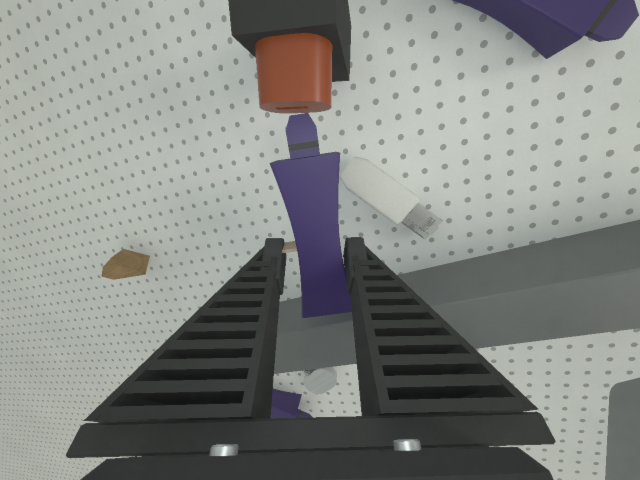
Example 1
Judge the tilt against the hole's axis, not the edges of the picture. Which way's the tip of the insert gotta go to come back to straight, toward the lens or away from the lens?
Away
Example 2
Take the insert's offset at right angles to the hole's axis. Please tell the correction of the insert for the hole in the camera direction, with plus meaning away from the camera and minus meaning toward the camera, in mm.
+5 mm
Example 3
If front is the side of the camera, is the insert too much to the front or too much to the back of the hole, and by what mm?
Too much to the front, 5 mm.
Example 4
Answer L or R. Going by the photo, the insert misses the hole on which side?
R
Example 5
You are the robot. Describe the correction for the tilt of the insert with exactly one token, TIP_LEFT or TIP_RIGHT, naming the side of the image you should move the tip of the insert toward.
TIP_RIGHT
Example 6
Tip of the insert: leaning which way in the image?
Left
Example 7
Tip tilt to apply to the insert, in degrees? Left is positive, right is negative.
-8°
